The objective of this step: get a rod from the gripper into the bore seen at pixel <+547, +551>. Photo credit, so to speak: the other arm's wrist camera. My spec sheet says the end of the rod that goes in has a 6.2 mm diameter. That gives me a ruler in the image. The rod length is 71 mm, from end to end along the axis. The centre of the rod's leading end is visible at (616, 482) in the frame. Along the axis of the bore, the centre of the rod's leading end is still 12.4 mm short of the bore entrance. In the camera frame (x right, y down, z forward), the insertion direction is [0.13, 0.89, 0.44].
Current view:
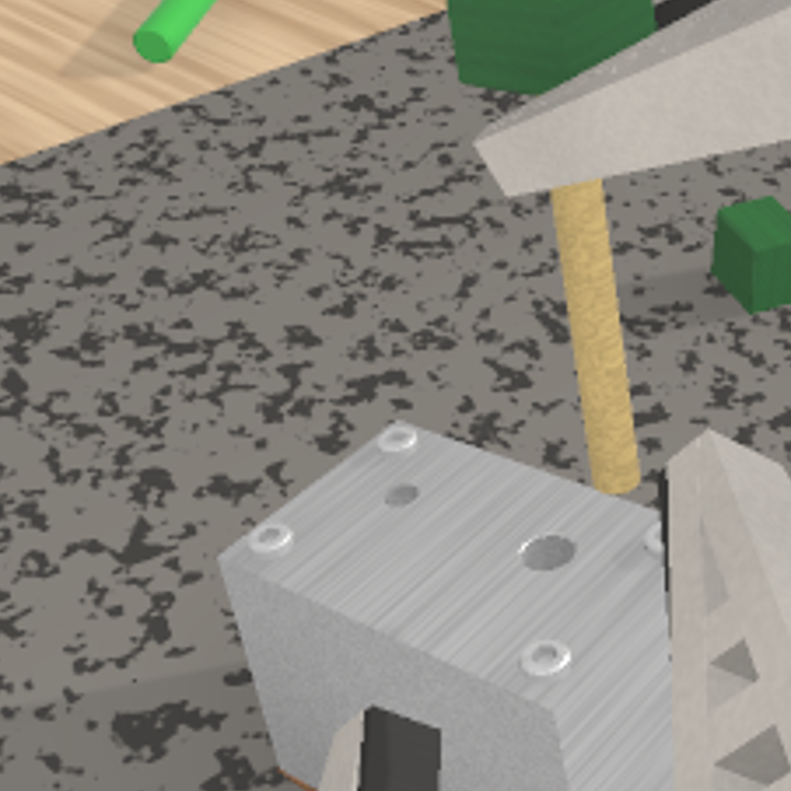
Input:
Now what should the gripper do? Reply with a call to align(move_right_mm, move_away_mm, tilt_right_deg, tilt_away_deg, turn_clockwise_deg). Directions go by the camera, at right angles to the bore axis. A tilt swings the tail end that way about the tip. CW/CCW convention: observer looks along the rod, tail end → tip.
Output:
align(-10.5, 4.5, -1, -2, 0)
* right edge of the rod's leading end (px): (640, 479)
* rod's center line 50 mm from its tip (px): (567, 125)
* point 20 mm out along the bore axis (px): (525, 429)
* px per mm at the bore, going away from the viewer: 4.6
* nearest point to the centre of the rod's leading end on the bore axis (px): (533, 477)
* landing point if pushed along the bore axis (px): (628, 558)
